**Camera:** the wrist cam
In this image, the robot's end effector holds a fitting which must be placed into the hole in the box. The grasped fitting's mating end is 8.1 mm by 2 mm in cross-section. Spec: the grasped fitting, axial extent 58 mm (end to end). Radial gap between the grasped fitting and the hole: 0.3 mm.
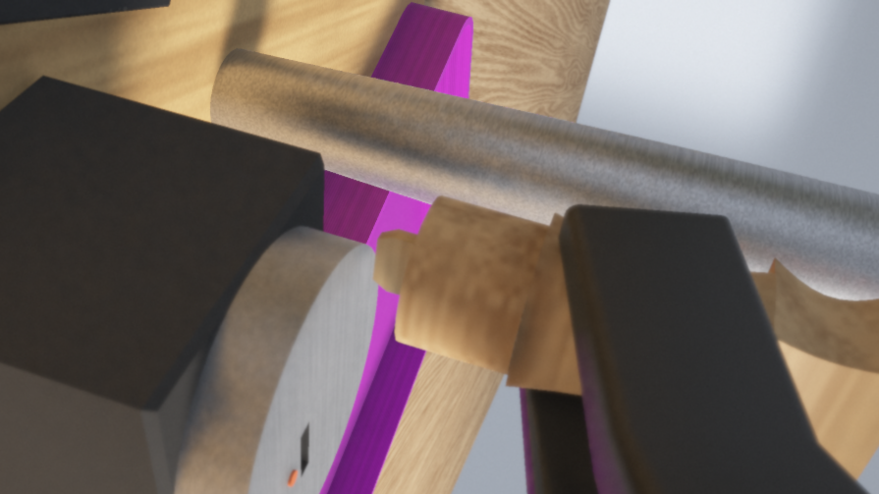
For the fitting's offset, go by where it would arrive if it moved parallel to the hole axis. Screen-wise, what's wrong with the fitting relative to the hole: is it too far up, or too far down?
It's too far up on the screen.

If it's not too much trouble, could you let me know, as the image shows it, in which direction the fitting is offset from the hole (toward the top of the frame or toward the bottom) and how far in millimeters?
Toward the top of the frame, 24.8 mm
